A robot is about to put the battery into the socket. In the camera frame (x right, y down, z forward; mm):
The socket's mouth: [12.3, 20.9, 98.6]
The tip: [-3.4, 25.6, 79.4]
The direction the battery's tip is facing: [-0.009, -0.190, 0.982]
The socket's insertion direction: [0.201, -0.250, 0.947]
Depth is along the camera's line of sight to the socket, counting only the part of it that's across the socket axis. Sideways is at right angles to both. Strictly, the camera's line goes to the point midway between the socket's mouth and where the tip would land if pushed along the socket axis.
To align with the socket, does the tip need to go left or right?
Right
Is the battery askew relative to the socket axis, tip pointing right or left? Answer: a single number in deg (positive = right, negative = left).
-11
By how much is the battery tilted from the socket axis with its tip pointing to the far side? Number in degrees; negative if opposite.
7
